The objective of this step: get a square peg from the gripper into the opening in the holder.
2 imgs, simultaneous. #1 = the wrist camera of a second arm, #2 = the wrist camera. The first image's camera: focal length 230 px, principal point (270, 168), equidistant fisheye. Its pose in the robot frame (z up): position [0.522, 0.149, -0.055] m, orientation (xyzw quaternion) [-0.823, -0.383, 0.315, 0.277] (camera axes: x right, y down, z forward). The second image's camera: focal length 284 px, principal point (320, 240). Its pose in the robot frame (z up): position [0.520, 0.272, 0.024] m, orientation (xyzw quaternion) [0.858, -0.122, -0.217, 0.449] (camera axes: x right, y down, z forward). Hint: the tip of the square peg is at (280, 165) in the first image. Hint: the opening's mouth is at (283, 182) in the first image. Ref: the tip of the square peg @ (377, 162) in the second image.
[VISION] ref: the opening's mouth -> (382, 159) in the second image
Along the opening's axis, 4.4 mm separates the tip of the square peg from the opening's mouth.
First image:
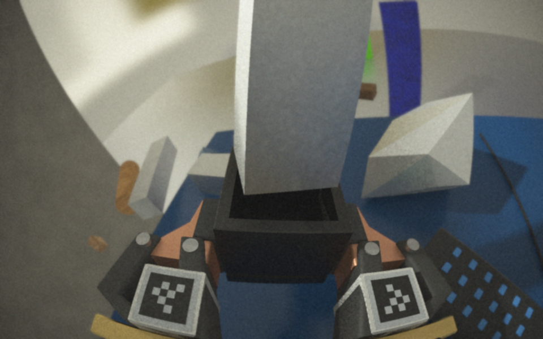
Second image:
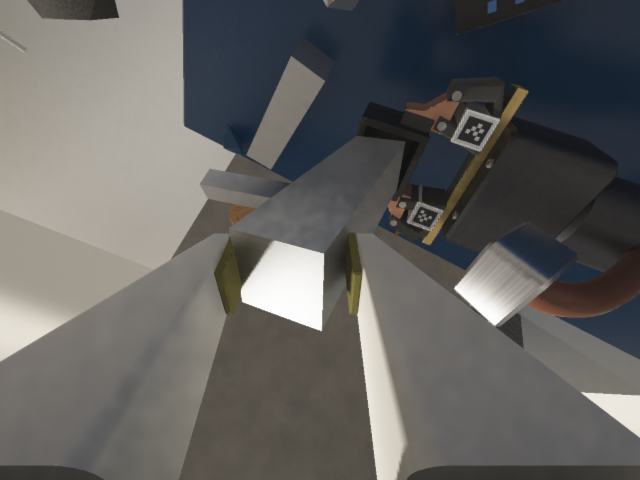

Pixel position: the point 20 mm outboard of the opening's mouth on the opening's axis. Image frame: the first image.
(289, 126)

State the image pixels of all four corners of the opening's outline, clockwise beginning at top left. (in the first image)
(240, 151), (322, 155), (338, 221), (228, 218)

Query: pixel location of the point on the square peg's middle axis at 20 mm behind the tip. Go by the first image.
(287, 103)

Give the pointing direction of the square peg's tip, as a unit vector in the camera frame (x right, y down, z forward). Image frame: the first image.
[-0.08, 0.86, 0.50]

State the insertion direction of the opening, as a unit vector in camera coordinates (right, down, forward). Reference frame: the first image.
[-0.04, 0.76, 0.64]

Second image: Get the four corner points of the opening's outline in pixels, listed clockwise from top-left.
(366, 125), (419, 142), (397, 190), (350, 174)

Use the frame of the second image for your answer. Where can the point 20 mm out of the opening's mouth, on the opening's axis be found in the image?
(379, 173)

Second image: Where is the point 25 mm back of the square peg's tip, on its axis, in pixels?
(365, 177)

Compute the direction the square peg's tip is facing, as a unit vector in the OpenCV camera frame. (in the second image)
[0.40, -0.50, 0.77]

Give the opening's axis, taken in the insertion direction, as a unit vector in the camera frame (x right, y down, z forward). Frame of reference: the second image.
[0.25, -0.59, 0.77]

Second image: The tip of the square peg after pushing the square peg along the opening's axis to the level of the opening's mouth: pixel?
(377, 159)

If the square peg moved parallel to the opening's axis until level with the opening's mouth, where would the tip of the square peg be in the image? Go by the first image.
(279, 176)

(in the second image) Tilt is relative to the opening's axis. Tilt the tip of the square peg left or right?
Left

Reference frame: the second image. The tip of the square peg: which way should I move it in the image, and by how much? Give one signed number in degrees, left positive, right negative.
9°

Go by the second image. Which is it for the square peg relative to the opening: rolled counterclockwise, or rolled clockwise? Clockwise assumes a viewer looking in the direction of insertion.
counterclockwise

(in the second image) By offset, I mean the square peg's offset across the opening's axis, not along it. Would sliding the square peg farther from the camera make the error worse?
Yes

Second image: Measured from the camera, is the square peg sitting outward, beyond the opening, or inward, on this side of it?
Outward

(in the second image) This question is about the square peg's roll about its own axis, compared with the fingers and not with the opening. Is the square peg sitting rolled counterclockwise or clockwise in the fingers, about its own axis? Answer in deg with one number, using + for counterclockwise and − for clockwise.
-1

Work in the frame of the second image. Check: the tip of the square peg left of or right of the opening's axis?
left

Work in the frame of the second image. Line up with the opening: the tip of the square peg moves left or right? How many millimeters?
3 mm right

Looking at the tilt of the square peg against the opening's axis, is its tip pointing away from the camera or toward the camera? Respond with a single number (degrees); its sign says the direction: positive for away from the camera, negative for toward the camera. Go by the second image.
+3

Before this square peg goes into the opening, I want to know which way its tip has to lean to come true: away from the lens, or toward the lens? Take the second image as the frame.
Toward the lens

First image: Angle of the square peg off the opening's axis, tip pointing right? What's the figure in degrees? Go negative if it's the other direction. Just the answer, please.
-1

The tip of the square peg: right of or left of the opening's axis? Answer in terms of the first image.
left
